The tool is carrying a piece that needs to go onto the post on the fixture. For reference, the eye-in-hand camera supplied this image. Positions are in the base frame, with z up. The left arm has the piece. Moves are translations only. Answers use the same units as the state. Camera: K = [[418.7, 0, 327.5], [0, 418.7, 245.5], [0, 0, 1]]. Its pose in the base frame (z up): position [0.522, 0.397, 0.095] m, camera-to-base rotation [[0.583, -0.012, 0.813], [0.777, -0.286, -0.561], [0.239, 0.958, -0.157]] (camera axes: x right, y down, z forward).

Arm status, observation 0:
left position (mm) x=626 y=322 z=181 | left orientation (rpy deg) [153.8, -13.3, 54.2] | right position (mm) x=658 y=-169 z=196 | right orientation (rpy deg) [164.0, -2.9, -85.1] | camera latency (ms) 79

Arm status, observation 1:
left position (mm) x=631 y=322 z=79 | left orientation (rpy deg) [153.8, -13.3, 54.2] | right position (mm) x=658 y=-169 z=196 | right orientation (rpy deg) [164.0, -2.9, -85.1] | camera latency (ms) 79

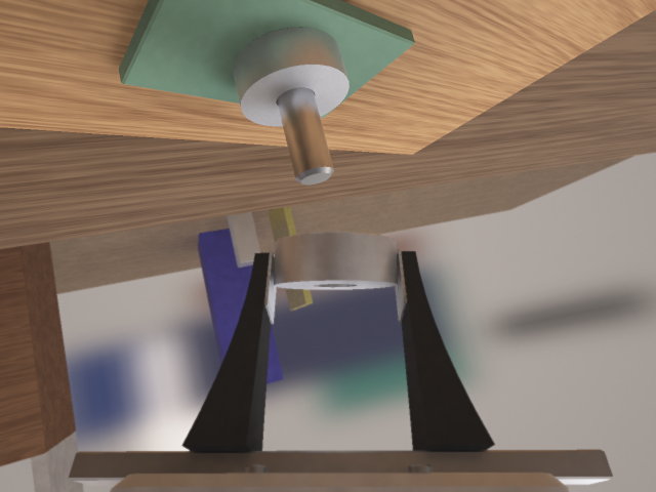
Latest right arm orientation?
[164.0, -2.9, -85.1]
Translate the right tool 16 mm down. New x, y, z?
x=658 y=-169 z=180
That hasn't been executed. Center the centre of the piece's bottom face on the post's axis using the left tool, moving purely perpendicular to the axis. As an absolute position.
x=634 y=319 z=79
